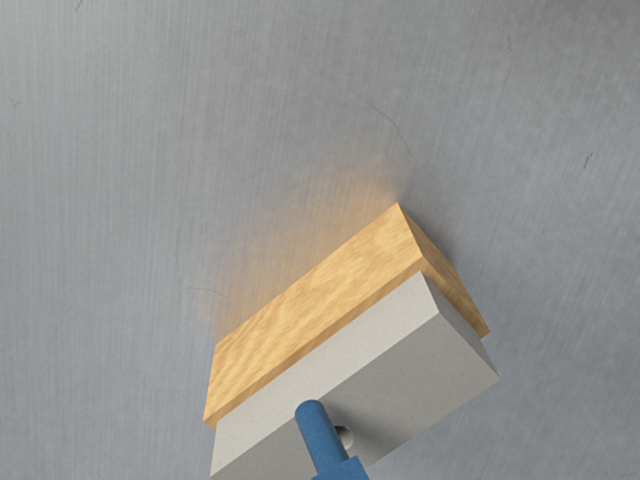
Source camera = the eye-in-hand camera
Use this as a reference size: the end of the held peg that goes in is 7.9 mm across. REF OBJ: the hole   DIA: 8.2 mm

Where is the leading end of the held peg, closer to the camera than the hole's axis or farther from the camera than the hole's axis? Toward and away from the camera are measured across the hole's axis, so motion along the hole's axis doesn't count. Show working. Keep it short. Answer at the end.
Leading end at (309, 413), hole at (336, 439)
Gap along the axis ≈ 3.2 mm
Pushed straight in, it lands at (309, 404)
Its miss has a component of 37.4 px closer to the camera
Scale that way ≈ 2.95 px/mm
Offset = 37.4 / 2.95 = 12.7 mm
So: Closer
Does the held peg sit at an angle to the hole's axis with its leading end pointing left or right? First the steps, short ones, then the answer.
Leading end at (309, 413)
20 mm back along its center line: (333, 465)
If it were straight, that would be at (313, 475)
The difference has a component of 20.8 px right
At about 4.52 px/mm, that's 20.8 / 4.52 = 4.6 mm
Its rear end leans asin(4.6 / 20) = 13° that way, so its leading end points left
So: Left
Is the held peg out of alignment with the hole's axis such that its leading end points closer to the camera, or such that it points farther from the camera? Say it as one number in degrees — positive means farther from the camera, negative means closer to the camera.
5
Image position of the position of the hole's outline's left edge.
(321, 440)
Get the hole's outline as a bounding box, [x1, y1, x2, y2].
[321, 427, 352, 450]
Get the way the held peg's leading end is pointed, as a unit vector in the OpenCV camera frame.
[-0.28, -0.32, 0.90]
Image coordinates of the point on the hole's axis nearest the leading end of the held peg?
(338, 448)
